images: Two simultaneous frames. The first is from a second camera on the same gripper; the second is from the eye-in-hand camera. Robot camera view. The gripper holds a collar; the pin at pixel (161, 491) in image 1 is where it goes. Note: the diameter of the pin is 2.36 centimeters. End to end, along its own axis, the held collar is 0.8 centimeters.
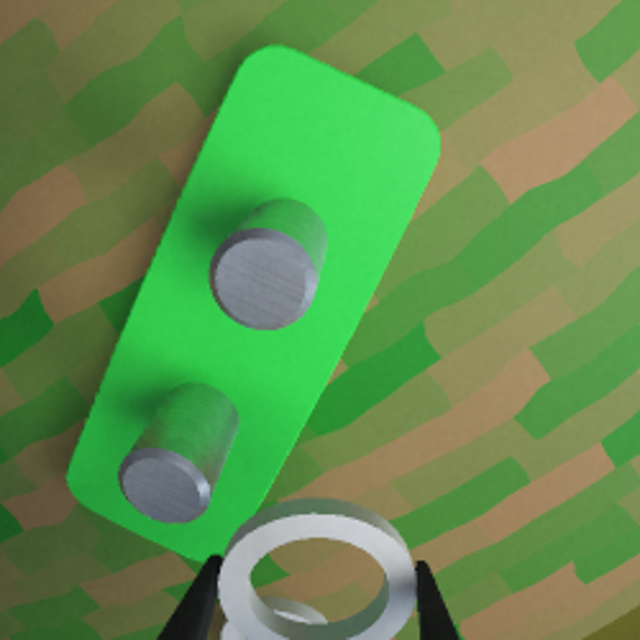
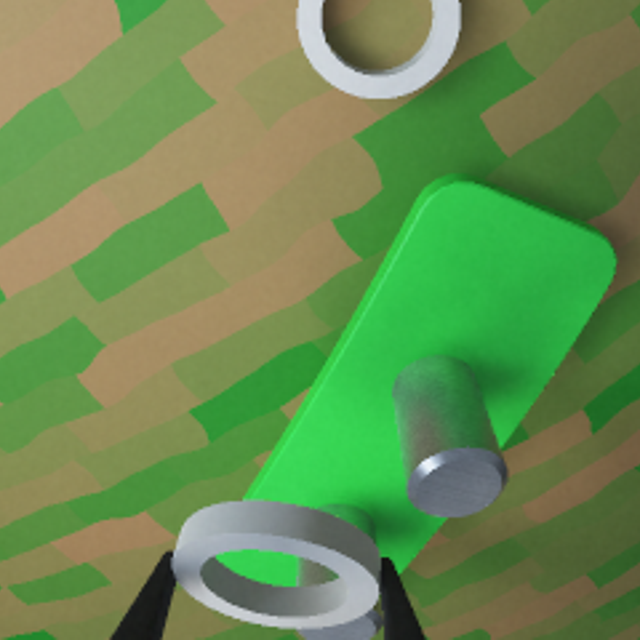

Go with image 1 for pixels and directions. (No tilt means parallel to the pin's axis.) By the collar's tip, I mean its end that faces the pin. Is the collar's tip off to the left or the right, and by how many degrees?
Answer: The left, 3°
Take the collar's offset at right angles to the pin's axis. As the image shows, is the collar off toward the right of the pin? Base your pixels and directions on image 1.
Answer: Yes
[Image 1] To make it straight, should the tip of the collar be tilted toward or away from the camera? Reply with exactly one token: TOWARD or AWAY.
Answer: TOWARD
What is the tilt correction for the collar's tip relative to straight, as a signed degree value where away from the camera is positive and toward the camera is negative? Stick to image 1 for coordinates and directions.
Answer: -10°
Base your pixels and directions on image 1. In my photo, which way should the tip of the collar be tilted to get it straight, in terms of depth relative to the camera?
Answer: Toward the camera
